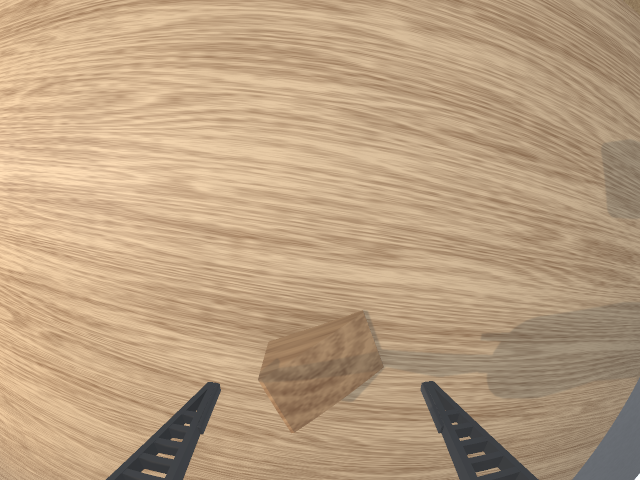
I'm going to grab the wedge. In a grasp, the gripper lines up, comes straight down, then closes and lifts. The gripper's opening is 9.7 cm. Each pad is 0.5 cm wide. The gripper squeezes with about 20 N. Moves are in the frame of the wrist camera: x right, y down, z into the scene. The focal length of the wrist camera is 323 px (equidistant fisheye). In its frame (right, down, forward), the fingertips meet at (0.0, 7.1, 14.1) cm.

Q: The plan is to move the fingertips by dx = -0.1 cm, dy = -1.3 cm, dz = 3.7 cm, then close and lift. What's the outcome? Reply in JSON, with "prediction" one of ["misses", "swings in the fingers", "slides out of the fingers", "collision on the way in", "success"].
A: {"prediction": "slides out of the fingers"}

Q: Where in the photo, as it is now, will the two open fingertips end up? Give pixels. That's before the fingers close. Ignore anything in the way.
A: (235, 339) and (402, 338)

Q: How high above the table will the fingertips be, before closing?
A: 1.8 cm

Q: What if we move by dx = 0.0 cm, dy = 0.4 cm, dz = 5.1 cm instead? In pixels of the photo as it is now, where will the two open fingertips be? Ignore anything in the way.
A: (243, 358) and (397, 357)

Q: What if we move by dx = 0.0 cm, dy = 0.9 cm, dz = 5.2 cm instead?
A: (244, 365) and (396, 364)
